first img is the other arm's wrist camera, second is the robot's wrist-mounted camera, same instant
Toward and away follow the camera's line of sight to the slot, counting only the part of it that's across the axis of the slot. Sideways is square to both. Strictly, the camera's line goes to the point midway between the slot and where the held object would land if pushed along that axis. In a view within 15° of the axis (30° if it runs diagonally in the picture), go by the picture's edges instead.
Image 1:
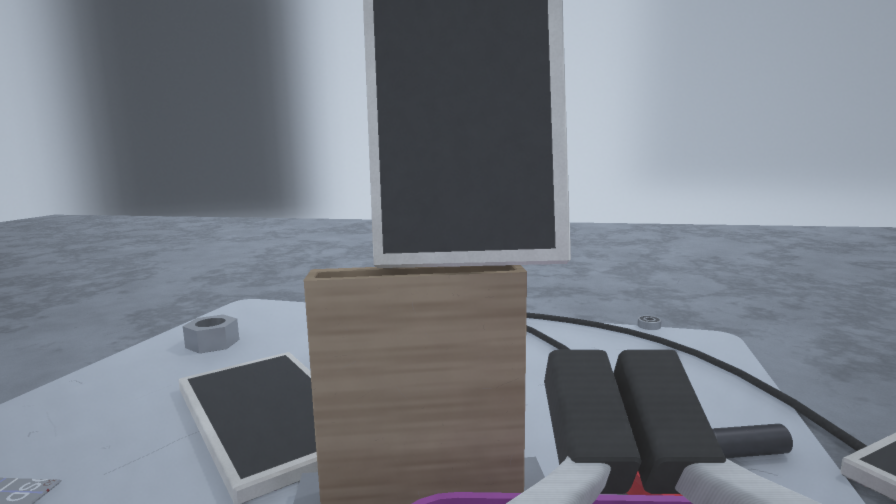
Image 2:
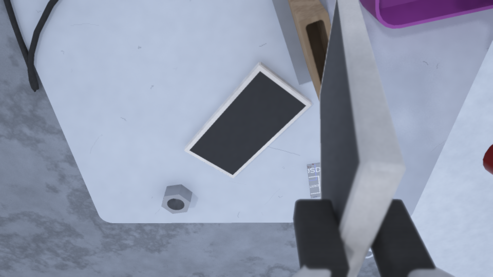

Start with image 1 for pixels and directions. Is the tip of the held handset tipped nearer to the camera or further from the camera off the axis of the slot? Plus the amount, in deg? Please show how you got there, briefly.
If it were straight, the held handset would be seen about 77° from end-on
It's seen about 87° from end-on
Its tail end leans 87 - 77 = 10° further from the camera, so its tip points nearer to the camera
Answer: nearer, 10°
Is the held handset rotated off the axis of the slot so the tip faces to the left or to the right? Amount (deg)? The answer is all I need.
right, 1°
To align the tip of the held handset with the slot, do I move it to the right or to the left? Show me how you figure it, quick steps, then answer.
Tip at (468, 265), slot at (416, 270)
Gap along the axis ≈ 2.8 mm
Pushed straight in, it lands at (468, 273)
Its miss has a component of 52.2 px to the right
Scale that way ≈ 2.88 px/mm
Offset = 52.2 / 2.88 = 18.1 mm
Answer: left
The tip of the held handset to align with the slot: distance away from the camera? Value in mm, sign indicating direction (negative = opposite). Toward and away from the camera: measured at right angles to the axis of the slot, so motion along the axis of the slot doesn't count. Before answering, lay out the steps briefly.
Image 1: tip at (468, 265), slot at (416, 270)
Image 2: tip at (334, 47), slot at (327, 75)
Let g be the gap along the axis, d the offset away from image 1's camera, and s the offset to the right in image 1
s ≈ 18.1 mm
In image 1 it looks 1.1 mm out along the axis: 0.97 g + 0.23 d - 0.01 s = 1.1
In image 2 it looks 9.8 mm across the axis (right is positive): -0.98 d + 0.22 s = 9.8
Solving: g = 2.7 mm, d = -5.9 mm
Answer: 5.9
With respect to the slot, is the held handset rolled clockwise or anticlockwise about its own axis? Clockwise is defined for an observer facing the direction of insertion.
clockwise
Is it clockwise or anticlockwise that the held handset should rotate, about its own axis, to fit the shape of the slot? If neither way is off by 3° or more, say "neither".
anticlockwise
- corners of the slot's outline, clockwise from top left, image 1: (318, 270), (510, 263), (516, 270), (313, 278)
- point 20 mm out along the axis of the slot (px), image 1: (414, 214)
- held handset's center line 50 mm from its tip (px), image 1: (463, 118)
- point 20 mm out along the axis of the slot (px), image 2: (334, 91)
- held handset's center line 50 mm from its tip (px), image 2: (339, 95)
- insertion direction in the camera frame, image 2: [0.00, -0.60, 0.80]
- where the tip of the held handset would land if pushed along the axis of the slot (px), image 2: (333, 45)
